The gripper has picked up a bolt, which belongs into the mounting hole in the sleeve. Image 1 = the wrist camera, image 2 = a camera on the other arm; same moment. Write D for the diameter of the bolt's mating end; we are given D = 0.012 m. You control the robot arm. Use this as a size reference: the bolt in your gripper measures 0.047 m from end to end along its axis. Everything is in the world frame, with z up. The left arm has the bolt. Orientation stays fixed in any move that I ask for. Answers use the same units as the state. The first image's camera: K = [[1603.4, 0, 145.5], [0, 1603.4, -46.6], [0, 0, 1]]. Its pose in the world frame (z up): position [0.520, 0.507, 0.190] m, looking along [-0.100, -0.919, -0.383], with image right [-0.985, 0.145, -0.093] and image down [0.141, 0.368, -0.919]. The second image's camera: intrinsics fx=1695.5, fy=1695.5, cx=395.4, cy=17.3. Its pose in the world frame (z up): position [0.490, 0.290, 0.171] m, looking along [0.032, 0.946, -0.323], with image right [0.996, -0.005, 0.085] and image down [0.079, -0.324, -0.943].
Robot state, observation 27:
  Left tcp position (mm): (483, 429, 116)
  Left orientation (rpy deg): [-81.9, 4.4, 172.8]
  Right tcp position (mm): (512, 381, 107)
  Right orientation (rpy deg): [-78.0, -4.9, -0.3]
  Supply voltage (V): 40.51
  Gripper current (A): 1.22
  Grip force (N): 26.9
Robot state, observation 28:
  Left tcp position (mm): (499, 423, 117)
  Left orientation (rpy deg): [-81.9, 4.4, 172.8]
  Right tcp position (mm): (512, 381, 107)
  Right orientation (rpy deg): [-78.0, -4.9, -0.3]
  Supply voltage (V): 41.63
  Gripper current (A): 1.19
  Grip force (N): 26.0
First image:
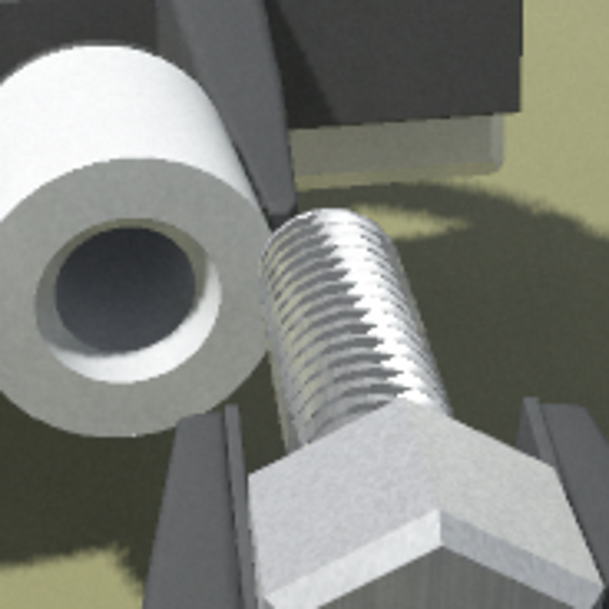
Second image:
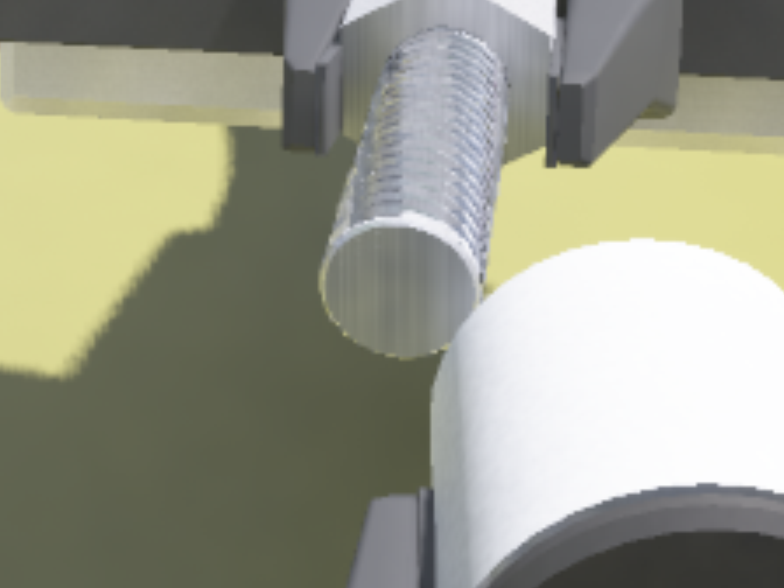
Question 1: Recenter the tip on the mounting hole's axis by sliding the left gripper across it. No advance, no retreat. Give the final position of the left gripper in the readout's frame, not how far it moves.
(515, 423, 113)
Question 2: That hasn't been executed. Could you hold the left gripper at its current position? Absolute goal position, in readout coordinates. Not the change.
(499, 423, 117)
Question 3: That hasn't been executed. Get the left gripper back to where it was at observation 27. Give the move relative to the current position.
(-16, 6, -1)
